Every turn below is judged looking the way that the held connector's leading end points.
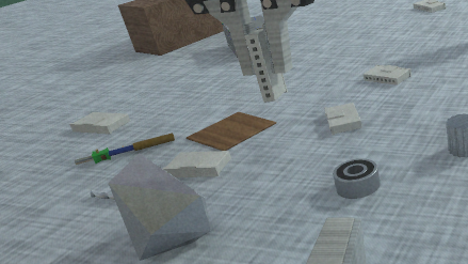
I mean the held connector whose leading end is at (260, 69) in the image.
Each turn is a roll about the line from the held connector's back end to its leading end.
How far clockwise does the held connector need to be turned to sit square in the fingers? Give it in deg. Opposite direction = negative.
-4
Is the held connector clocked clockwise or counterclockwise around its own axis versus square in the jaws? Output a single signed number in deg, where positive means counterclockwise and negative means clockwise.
-4
